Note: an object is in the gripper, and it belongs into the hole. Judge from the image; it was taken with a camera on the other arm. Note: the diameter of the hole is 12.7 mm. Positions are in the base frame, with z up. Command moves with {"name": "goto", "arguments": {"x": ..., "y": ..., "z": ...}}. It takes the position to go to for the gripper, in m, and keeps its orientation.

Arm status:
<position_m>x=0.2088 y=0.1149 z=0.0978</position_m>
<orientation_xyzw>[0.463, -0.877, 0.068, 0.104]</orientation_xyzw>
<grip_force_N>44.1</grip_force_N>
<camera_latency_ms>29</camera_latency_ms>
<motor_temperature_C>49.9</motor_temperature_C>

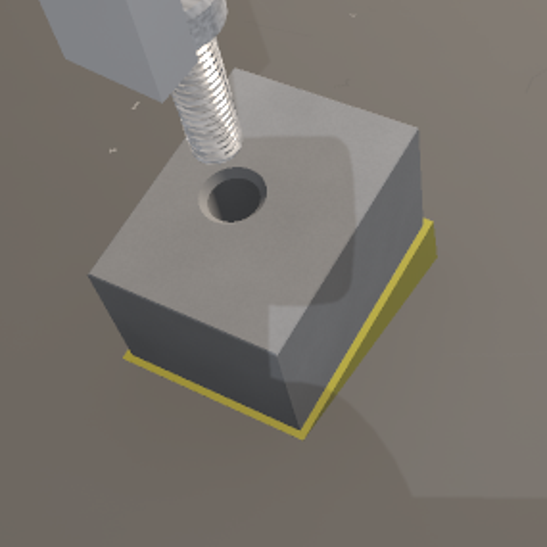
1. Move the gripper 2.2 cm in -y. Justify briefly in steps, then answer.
Now at x=0.2088 y=0.1149 z=0.0978
Move by x=0.0000 y=-0.0220 z=0.0000
x: 0.2088 + 0.0000 = 0.2088
y: 0.1149 - 0.0220 = 0.0929
z: 0.0978 + 0.0000 = 0.0978
Answer: {"name": "goto", "arguments": {"x": 0.2088, "y": 0.0929, "z": 0.0978}}
